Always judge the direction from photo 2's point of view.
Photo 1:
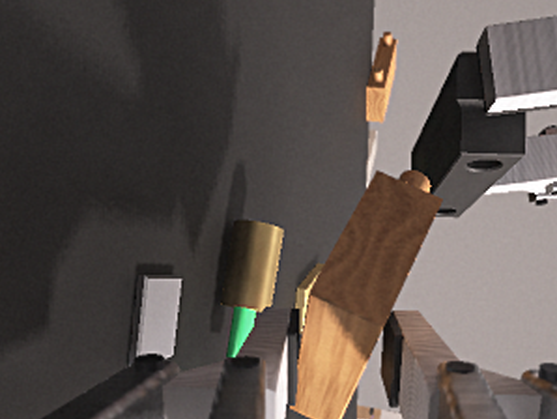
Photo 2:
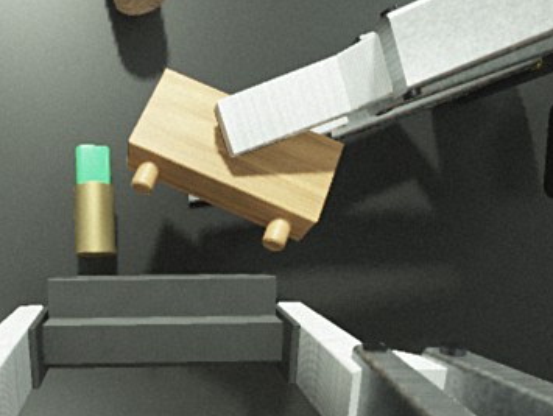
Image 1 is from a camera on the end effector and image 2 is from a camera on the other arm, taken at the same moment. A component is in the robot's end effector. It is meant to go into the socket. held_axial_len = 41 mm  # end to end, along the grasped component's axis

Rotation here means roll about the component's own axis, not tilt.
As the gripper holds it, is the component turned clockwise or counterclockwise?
counterclockwise
